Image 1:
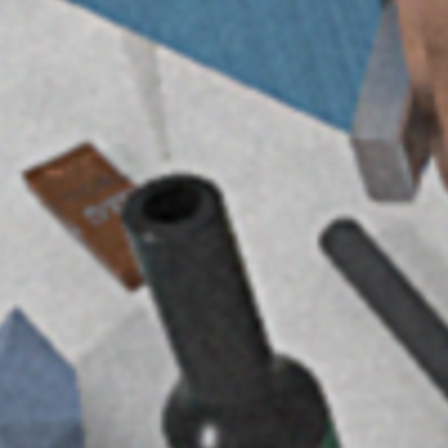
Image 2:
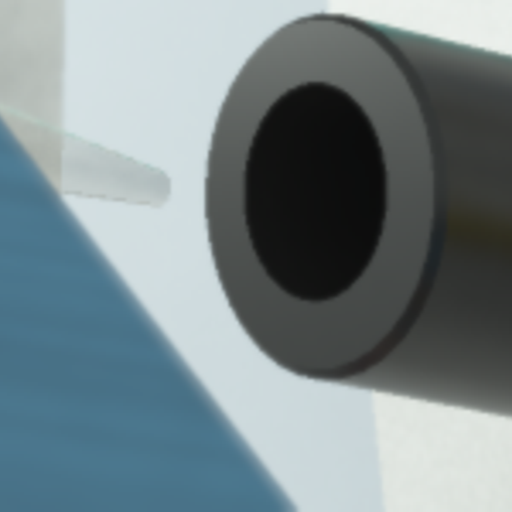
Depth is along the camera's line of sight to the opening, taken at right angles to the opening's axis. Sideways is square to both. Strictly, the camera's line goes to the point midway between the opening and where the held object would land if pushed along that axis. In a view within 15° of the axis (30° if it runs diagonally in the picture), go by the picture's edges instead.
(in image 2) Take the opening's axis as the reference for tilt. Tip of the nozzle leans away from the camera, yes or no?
Yes
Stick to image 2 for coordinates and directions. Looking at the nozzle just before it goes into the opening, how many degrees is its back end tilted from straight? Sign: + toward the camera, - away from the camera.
+7°
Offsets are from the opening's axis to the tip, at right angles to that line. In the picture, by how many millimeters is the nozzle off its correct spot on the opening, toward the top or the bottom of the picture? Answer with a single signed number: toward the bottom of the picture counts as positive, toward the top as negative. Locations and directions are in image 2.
+1.3 mm
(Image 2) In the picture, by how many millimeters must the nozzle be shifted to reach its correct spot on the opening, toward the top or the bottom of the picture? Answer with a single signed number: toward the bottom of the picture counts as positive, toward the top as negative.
-1.3 mm
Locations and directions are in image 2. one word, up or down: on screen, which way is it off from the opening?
down
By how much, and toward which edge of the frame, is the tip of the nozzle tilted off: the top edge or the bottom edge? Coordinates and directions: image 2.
2° toward the bottom edge
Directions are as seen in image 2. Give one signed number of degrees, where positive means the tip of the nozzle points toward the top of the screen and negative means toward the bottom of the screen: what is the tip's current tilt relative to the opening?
-2
